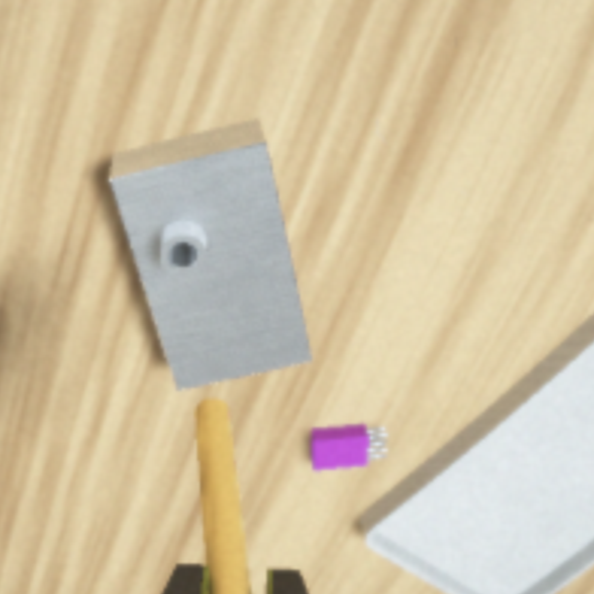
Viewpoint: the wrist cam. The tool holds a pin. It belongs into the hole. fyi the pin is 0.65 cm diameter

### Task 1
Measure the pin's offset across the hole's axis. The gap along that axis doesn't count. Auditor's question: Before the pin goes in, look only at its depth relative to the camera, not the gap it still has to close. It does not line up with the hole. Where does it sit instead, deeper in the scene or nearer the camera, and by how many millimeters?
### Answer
Nearer the camera, 10.6 mm
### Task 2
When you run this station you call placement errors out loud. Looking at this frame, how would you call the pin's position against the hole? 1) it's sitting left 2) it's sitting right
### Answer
2
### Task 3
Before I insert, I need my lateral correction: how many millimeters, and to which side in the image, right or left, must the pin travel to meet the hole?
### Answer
4.1 mm, left
